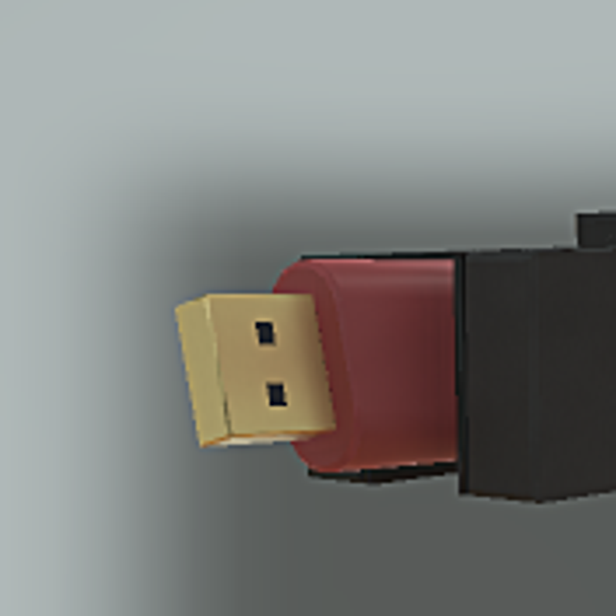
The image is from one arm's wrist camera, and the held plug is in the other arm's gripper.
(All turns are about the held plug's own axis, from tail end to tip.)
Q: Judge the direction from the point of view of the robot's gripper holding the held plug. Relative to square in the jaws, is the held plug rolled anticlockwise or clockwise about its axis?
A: clockwise

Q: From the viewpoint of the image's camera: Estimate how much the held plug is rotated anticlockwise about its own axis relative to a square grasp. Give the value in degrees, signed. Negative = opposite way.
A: 14.2

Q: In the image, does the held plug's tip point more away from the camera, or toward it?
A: toward

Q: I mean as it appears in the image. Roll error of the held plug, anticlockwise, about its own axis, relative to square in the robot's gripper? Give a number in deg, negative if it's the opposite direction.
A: 14.2

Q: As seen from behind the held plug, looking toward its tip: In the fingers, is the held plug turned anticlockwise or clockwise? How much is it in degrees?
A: 14.2 degrees clockwise
